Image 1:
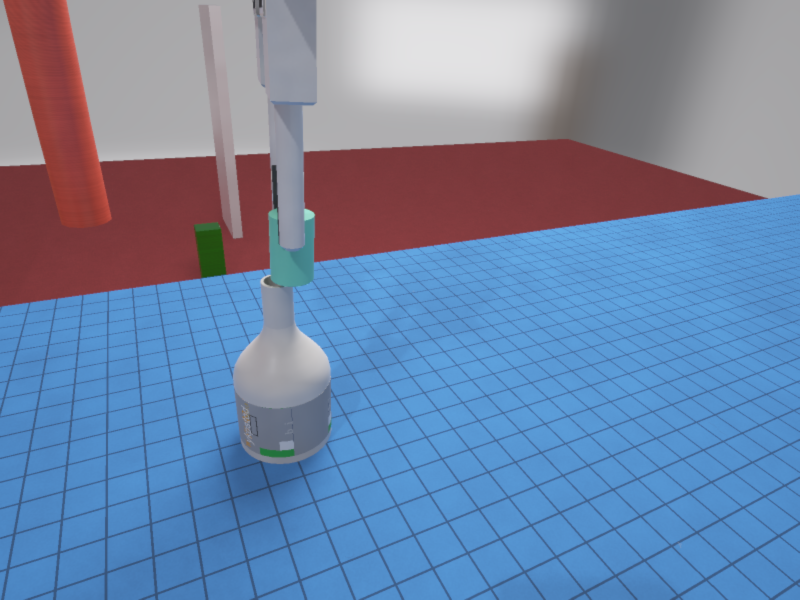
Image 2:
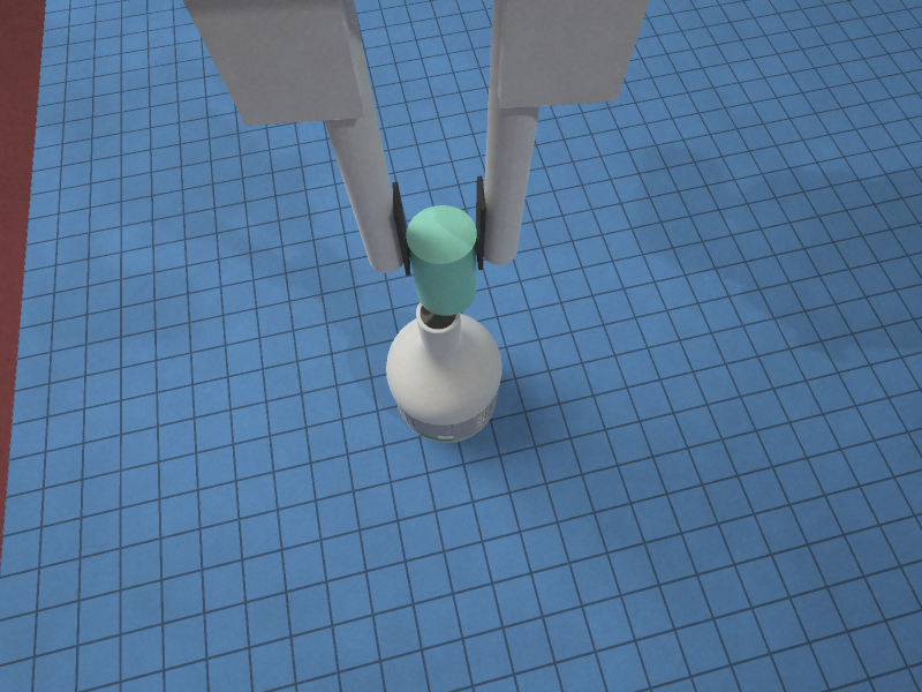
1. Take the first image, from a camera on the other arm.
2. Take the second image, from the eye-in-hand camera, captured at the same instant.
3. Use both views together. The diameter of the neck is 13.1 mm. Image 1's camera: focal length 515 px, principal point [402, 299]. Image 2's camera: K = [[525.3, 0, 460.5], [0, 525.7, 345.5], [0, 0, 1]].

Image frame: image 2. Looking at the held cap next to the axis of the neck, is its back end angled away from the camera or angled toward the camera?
Away
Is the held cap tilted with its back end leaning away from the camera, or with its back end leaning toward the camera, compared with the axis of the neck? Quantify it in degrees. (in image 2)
Away, 2 deg
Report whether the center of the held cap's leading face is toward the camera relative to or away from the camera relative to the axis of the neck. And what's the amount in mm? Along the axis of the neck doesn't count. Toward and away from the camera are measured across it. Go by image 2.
Away, 6 mm
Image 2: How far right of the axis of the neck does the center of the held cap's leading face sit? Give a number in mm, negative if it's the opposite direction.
3
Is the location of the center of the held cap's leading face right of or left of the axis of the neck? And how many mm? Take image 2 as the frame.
Right, 3 mm
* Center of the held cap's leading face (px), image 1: [292, 277]
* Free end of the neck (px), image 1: [276, 280]
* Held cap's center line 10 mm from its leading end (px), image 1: [292, 255]
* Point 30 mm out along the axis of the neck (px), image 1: [271, 211]
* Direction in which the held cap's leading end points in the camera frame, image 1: [-0.09, 0.89, 0.45]
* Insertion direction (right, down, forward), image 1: [-0.06, 0.88, 0.47]
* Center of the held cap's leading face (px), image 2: [446, 289]
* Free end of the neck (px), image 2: [438, 312]
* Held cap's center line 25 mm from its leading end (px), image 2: [441, 239]
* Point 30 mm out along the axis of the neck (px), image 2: [432, 258]
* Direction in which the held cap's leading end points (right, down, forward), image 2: [0.02, 0.41, 0.91]
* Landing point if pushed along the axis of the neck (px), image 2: [446, 292]
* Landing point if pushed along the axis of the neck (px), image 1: [292, 282]
